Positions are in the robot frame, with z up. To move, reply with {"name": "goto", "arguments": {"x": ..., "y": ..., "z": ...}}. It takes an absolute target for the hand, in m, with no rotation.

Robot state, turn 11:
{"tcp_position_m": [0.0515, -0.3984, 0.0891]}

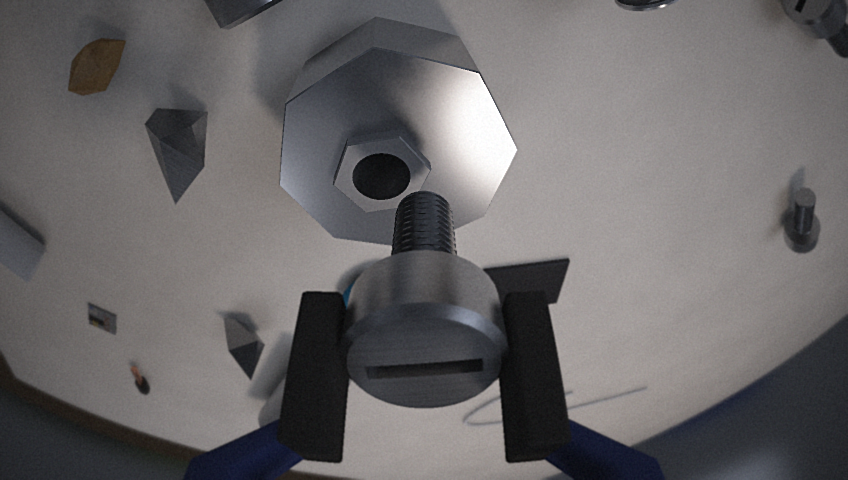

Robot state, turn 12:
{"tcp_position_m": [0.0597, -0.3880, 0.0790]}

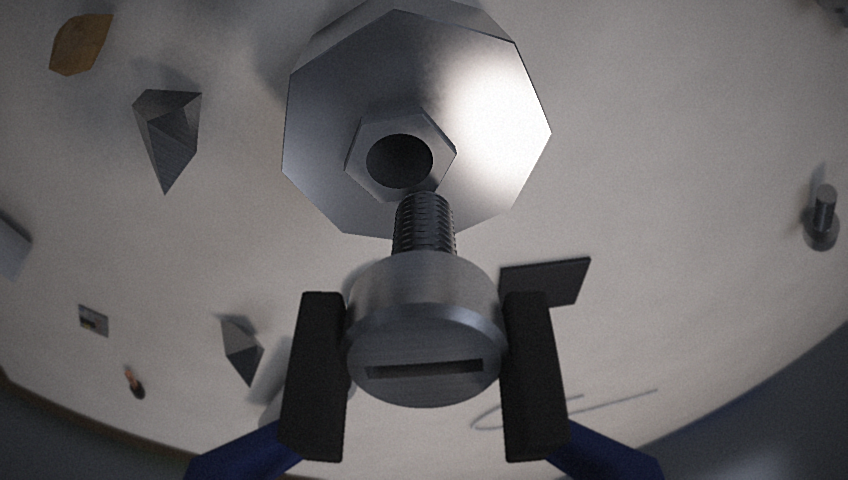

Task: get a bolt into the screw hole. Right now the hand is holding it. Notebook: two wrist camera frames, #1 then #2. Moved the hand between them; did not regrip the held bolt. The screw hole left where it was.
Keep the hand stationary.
{"name": "goto", "arguments": {"x": 0.0597, "y": -0.3880, "z": 0.0790}}
